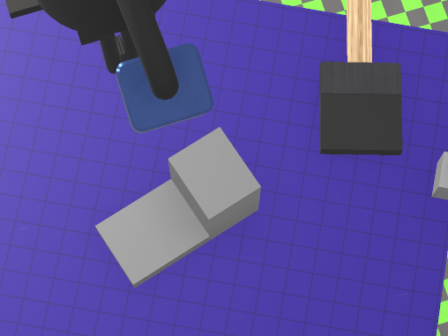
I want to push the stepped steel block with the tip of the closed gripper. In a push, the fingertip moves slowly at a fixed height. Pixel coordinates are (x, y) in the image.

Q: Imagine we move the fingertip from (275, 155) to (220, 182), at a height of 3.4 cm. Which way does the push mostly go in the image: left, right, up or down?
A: left

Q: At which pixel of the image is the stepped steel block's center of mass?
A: (199, 196)

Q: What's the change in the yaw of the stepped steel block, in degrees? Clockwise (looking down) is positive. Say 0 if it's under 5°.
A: 0
